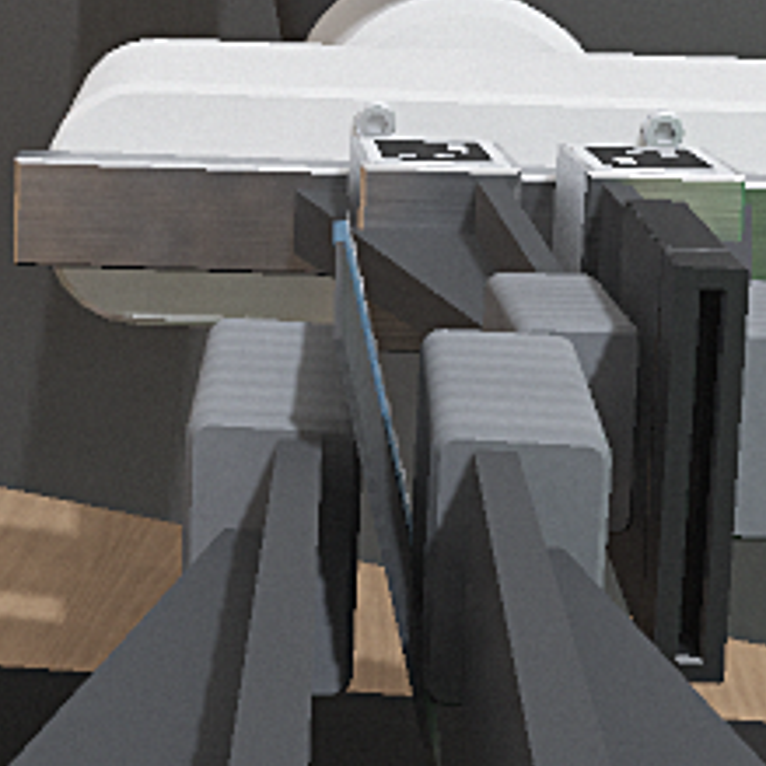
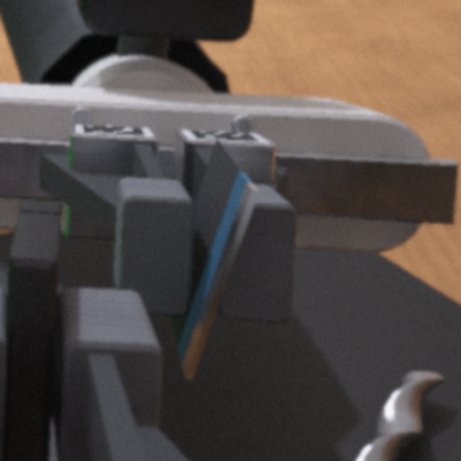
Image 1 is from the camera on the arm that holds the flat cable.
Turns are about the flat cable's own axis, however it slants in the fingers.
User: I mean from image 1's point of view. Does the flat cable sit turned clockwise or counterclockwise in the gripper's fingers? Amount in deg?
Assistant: Counterclockwise, 14°
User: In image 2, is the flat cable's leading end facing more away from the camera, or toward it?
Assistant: Toward
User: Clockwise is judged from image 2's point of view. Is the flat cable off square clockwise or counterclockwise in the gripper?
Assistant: Clockwise
